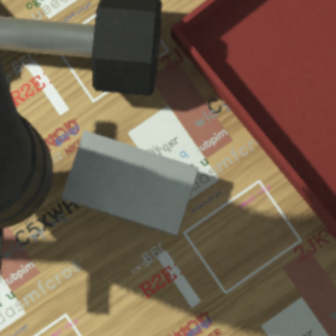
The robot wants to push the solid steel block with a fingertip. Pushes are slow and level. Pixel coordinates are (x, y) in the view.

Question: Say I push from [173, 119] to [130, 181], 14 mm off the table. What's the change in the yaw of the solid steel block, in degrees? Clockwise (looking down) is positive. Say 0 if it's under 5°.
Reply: 0
